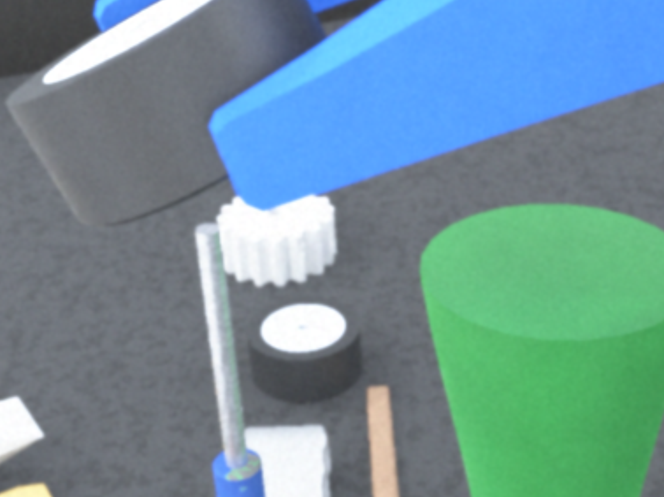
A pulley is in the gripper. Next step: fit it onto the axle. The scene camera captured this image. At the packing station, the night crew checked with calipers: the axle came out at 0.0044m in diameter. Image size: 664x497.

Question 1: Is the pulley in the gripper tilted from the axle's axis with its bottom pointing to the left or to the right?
right
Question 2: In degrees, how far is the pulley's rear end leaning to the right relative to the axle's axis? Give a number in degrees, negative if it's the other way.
-22
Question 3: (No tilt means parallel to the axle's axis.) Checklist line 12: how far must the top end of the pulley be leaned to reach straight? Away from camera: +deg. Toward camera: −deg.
-9°
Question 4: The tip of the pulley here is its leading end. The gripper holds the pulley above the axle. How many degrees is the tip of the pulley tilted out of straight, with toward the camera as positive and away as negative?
+9°
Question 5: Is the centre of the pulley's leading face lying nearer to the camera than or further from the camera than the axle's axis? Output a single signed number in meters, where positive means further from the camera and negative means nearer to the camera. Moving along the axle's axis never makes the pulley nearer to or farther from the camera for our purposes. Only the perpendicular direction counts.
-0.033
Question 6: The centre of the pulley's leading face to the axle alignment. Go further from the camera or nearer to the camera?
further
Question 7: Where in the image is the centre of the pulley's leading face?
[212, 144]
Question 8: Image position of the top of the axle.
[207, 229]
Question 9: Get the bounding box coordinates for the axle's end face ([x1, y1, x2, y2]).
[195, 223, 219, 235]
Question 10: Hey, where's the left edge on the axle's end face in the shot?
[195, 230]
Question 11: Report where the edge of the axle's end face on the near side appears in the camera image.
[208, 234]
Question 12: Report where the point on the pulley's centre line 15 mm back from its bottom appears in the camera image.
[160, 53]
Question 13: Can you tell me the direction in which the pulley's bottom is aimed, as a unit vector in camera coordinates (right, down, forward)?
[0.47, 0.85, 0.25]
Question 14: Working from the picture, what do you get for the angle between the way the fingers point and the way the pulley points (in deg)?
94°
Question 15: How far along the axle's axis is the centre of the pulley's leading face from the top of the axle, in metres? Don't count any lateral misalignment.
0.030 m
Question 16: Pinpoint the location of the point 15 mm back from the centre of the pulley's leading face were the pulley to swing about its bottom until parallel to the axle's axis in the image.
[200, 44]
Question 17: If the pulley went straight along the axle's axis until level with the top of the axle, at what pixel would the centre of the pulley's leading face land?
[234, 324]
